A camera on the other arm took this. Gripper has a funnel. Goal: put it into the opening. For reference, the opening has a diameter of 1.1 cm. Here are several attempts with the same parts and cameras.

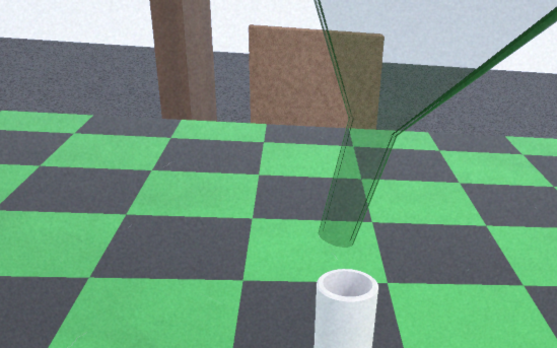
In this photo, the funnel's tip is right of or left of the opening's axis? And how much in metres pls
left, 0.0032 m
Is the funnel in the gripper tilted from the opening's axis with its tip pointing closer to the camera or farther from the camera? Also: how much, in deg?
closer, 1°
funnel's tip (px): (336, 237)

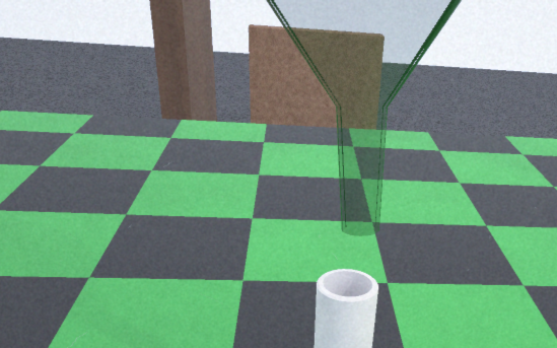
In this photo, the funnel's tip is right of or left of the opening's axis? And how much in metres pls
right, 0.0018 m
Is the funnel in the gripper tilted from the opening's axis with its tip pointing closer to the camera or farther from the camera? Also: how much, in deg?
closer, 5°
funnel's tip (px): (360, 229)

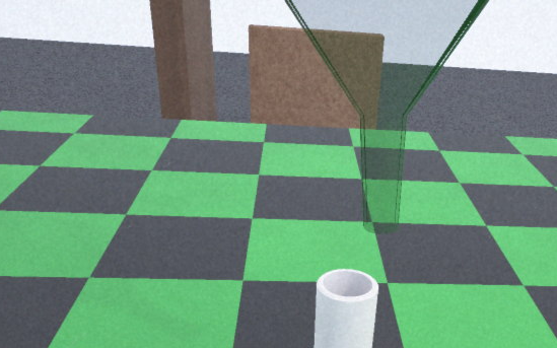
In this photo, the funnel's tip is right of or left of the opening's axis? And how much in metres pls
right, 0.0063 m
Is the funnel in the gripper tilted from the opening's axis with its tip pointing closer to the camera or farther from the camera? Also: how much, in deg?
closer, 4°
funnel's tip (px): (380, 227)

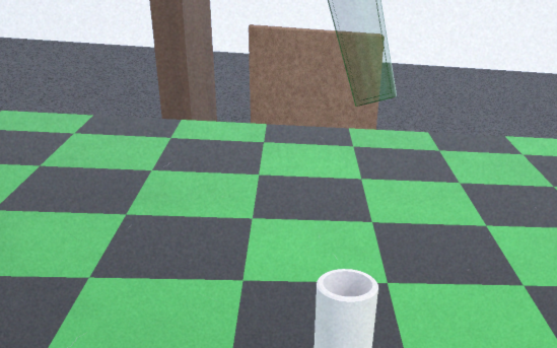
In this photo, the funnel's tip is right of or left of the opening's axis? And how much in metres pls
right, 0.0027 m
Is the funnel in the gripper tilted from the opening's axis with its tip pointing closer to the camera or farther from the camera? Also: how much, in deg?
closer, 12°
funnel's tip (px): (376, 101)
